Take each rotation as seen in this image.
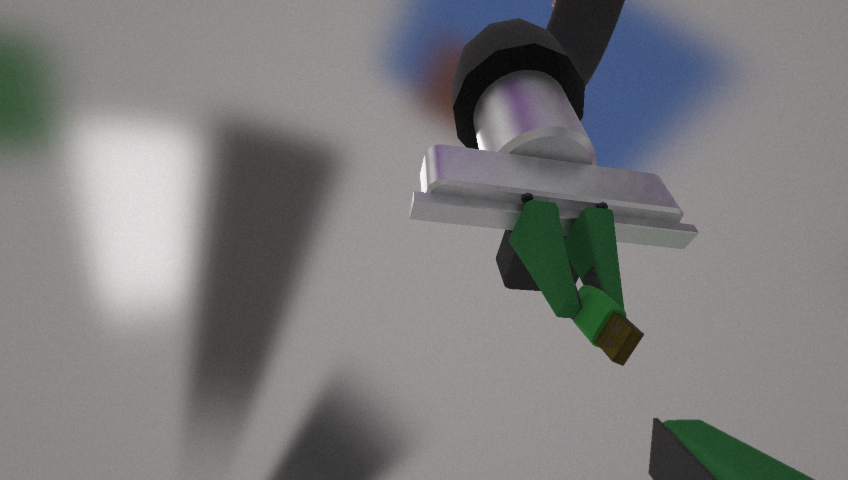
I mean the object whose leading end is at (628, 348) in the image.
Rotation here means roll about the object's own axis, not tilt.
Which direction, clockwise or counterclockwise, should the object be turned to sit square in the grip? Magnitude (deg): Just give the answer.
17 degrees counterclockwise

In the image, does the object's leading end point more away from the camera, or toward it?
Toward

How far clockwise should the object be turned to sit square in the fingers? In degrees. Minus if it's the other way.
-17
